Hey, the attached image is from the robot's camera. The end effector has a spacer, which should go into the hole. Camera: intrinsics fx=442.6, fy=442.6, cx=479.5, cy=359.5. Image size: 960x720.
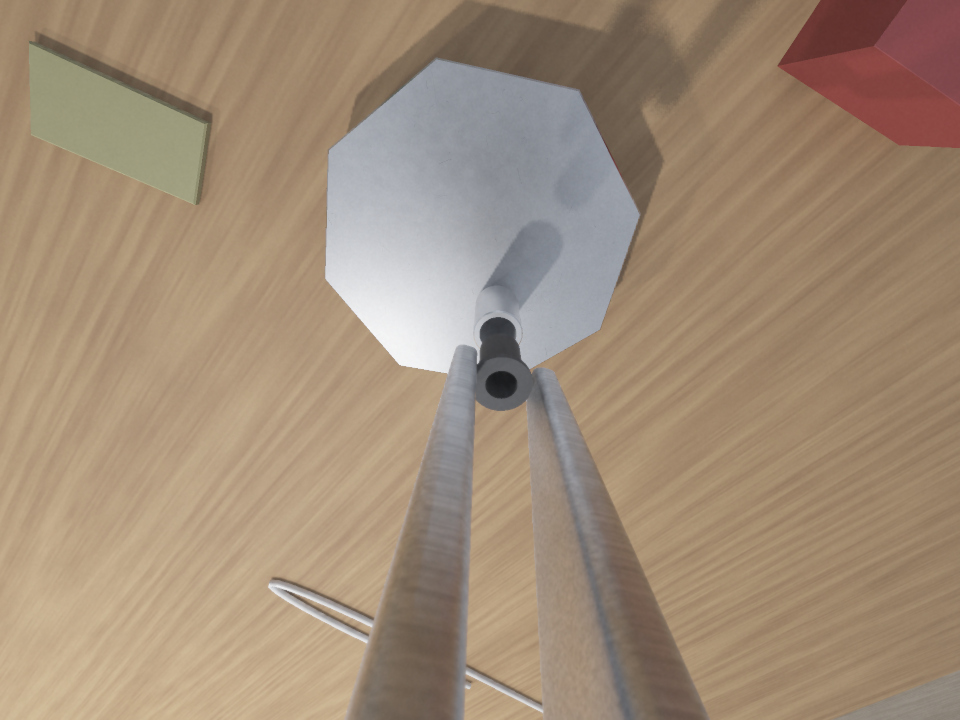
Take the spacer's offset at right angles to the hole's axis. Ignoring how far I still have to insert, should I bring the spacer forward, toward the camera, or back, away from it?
I should bring it back.
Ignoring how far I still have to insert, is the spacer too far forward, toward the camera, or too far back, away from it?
It's too far forward.
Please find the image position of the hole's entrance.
(497, 334)
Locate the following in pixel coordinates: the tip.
(499, 351)
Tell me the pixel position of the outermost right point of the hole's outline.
(516, 333)
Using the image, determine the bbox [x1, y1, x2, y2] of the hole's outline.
[479, 317, 516, 350]
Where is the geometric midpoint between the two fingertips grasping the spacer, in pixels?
(502, 370)
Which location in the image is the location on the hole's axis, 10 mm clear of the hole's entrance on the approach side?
(498, 347)
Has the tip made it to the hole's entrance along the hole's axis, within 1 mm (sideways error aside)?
no
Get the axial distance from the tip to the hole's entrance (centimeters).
1.7 cm
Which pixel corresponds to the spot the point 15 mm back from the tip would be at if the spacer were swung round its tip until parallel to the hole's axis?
(501, 377)
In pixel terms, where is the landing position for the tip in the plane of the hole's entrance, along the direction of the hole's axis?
(498, 329)
